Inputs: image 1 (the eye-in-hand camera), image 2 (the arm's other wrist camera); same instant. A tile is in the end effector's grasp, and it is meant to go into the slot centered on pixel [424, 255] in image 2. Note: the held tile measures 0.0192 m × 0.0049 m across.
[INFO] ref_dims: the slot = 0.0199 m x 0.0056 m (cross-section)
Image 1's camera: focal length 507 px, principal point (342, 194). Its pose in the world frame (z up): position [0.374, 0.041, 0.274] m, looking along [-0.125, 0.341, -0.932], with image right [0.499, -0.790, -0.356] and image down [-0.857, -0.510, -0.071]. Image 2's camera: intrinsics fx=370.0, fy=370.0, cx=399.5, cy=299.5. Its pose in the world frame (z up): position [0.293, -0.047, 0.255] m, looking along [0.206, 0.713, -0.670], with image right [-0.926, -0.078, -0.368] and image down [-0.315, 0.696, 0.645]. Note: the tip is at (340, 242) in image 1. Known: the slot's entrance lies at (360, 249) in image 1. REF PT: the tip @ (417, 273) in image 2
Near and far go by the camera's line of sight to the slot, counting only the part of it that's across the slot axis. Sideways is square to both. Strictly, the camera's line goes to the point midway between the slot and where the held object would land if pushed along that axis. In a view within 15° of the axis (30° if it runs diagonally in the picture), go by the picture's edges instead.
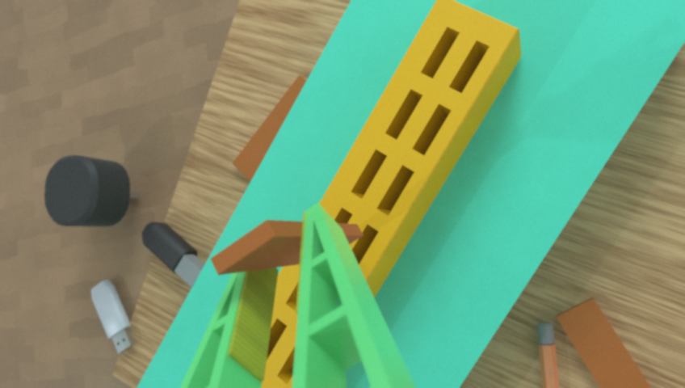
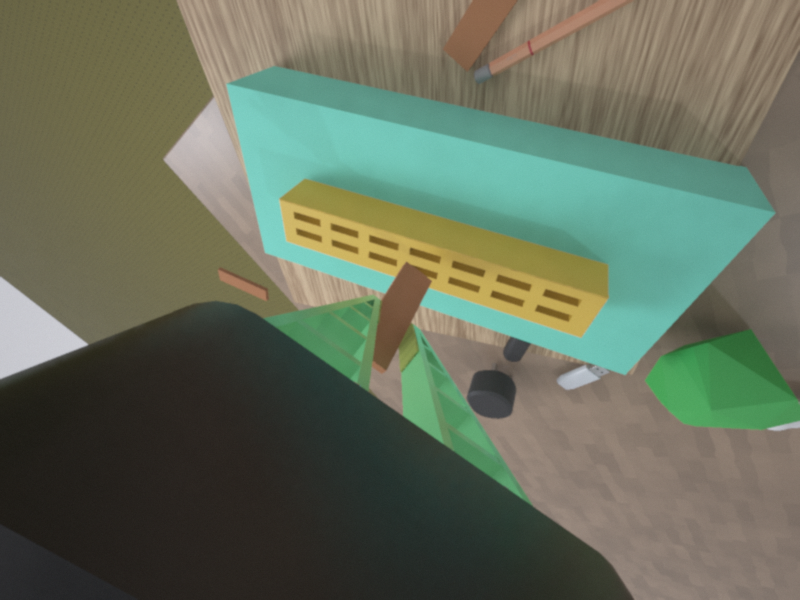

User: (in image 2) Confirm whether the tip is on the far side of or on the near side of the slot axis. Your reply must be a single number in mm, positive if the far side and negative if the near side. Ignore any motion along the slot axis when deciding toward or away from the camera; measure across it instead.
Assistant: 4.7
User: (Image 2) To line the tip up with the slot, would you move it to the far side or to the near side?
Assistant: near side
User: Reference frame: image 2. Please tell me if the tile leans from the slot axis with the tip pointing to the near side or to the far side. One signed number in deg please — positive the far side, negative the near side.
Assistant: 0
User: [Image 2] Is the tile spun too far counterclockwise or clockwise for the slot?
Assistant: Clockwise
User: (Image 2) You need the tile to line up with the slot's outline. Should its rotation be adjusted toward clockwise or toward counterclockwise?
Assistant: It should be adjusted toward counterclockwise.
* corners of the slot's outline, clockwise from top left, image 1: (367, 224), (378, 231), (353, 274), (342, 266)
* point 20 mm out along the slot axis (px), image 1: (342, 250)
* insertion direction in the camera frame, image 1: [0.36, 0.07, 0.93]
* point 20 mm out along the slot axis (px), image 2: (413, 275)
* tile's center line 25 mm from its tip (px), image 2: (402, 300)
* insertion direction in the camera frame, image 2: [0.37, -0.64, 0.67]
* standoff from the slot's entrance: 11.7 mm
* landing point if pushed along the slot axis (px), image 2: (423, 261)
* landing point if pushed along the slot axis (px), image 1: (350, 242)
